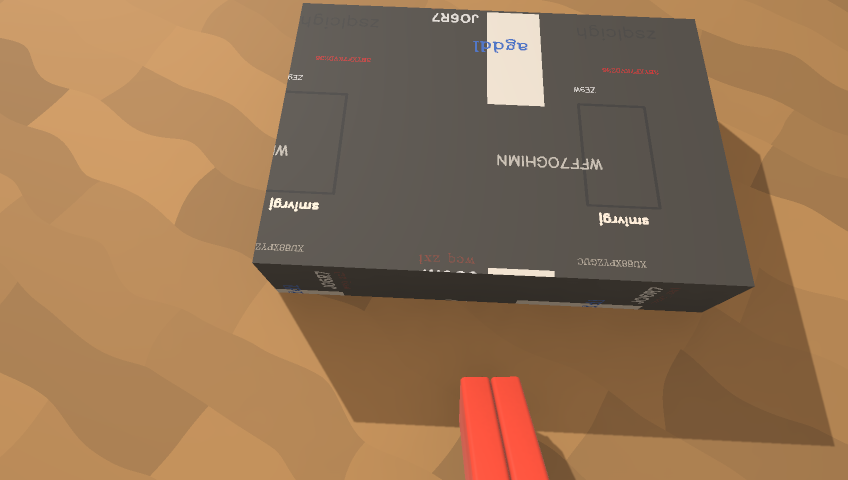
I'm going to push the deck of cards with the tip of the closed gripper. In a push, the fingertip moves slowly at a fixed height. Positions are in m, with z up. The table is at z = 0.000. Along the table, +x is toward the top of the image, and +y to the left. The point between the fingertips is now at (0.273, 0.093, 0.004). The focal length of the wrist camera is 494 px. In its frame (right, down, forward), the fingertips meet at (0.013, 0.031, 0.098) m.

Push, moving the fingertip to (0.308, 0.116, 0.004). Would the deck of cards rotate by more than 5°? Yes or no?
Yes

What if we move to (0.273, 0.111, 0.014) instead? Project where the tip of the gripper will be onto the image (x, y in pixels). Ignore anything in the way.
(395, 390)

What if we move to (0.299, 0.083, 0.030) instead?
(554, 220)

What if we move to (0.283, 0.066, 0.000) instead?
(608, 349)

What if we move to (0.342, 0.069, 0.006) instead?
(570, 108)

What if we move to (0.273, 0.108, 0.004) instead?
(411, 395)

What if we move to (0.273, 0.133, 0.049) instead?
(188, 355)
